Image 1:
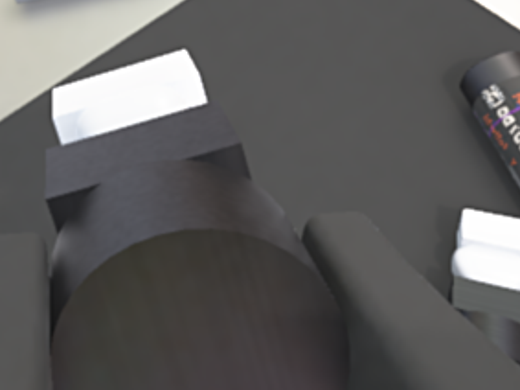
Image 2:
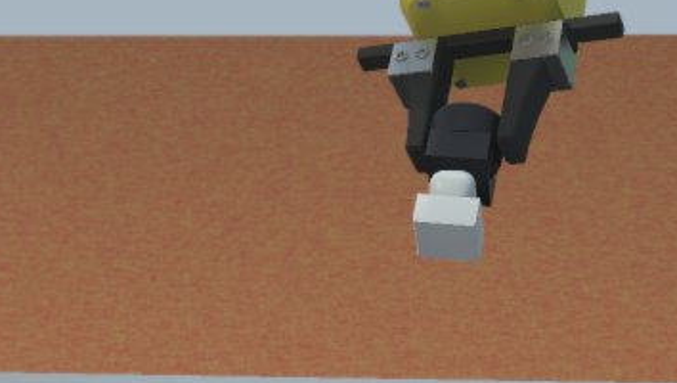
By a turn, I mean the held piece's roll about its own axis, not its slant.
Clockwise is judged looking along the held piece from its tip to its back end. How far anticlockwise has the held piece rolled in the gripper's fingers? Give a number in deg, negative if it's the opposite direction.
-14
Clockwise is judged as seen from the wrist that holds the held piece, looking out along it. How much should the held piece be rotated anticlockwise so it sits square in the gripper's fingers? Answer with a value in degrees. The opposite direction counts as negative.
-14
